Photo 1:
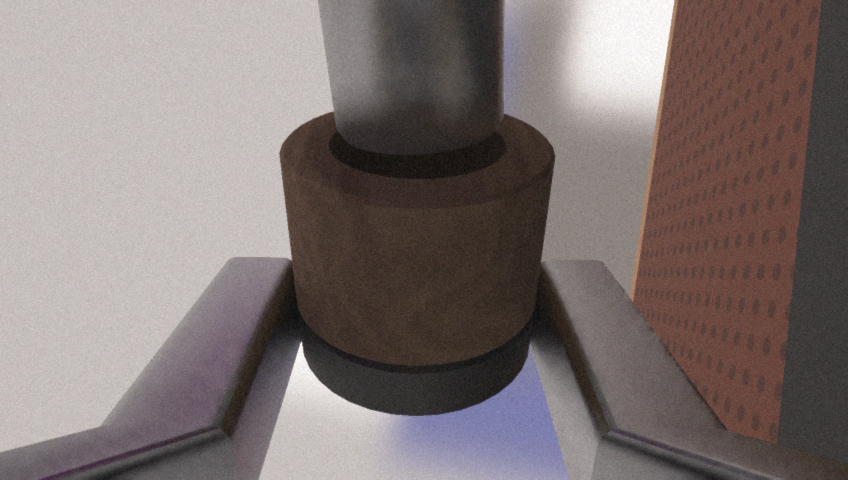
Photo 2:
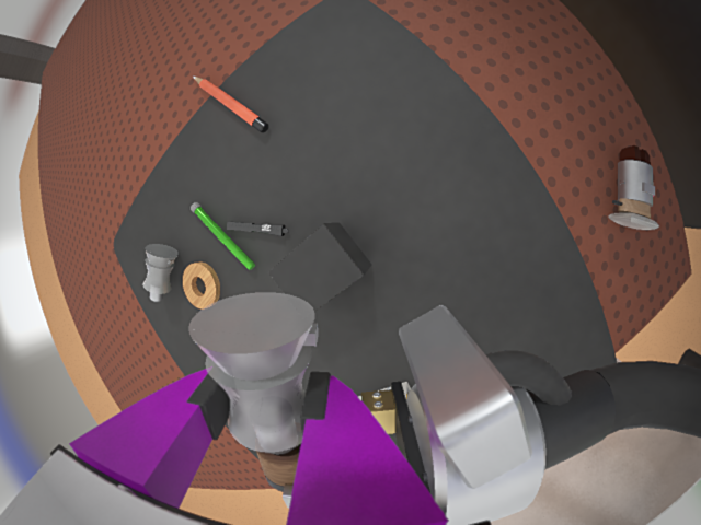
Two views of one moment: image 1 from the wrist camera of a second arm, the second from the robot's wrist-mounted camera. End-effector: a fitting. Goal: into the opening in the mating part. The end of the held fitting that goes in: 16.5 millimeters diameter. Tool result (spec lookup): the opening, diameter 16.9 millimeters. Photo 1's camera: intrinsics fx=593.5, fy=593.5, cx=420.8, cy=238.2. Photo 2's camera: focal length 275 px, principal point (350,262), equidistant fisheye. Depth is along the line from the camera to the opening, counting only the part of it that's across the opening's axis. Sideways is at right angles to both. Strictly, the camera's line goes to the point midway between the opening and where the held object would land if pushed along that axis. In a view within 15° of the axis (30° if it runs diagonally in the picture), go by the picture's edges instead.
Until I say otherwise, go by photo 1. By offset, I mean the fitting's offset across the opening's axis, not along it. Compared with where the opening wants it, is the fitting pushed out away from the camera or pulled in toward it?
Pushed out
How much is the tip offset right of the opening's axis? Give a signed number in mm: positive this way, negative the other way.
0
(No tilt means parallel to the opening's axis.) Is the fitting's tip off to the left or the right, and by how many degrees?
The right, 4°
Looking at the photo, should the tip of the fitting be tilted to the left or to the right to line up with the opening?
To the left.
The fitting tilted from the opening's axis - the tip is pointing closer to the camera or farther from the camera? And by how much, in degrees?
0°
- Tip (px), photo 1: (420,124)
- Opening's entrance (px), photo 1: (417,141)
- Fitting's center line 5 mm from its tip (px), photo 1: (416,73)
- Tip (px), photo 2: (278,439)
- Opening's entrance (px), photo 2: (285,441)
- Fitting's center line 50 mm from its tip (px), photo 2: (255,341)
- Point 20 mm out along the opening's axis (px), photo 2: (278,407)
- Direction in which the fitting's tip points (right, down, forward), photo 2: [0.00, 0.96, 0.28]
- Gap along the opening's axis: 1 mm
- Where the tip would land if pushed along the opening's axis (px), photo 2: (278,440)
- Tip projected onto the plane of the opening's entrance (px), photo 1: (420,130)
